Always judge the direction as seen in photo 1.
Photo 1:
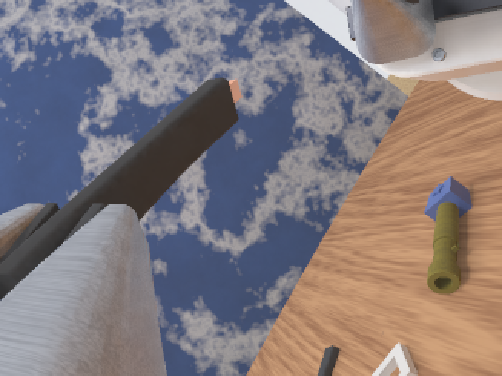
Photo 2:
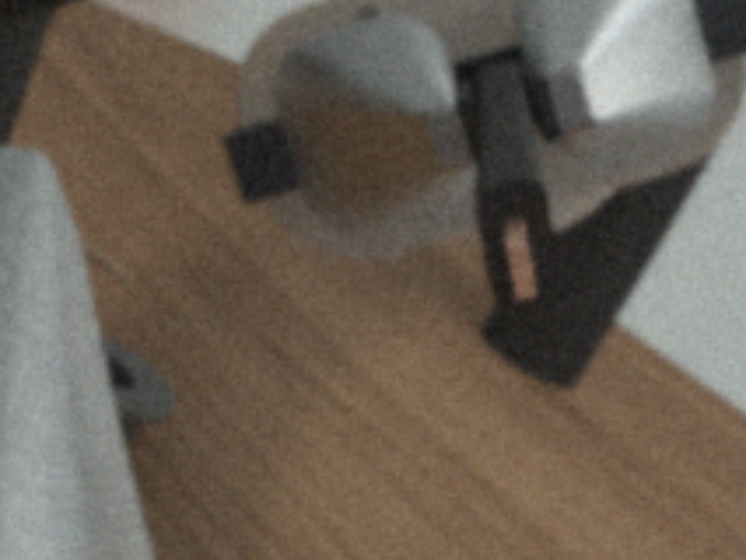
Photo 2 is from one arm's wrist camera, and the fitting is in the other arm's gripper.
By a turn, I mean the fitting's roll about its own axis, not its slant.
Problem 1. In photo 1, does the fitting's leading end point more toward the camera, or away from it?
away
